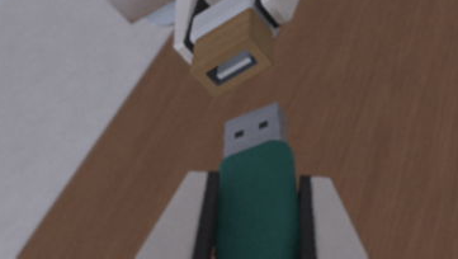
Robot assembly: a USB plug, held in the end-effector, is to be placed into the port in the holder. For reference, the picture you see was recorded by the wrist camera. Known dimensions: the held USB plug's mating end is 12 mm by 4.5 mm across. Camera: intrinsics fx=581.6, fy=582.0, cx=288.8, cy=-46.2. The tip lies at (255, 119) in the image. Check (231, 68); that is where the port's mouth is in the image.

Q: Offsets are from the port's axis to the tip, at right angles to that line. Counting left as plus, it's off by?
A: -5.9 mm

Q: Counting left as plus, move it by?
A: 5.9 mm

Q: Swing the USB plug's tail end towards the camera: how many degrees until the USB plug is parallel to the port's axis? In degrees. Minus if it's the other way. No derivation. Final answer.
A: -4

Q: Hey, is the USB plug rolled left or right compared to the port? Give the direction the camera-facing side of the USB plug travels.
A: right

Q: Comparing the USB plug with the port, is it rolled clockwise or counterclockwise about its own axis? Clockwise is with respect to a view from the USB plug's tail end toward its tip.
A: clockwise

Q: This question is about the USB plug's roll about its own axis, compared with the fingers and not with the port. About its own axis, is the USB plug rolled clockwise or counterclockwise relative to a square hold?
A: counterclockwise

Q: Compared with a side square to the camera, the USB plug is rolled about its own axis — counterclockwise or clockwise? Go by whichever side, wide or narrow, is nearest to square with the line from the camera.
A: counterclockwise

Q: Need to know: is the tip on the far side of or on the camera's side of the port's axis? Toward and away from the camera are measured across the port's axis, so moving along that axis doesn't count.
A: camera's side

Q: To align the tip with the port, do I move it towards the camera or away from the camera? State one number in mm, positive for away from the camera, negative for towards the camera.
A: 4.5

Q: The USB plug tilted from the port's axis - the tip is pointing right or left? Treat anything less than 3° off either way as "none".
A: none
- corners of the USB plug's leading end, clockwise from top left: (225, 121), (277, 101), (286, 116), (234, 136)
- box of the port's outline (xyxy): [204, 48, 259, 87]
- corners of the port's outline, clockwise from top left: (204, 73), (246, 48), (259, 62), (217, 87)
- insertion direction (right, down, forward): [-0.04, -0.45, 0.89]
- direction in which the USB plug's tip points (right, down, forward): [-0.06, -0.39, 0.92]
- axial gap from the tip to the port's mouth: 22.6 mm
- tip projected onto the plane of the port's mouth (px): (256, 54)
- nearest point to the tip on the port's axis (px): (226, 134)
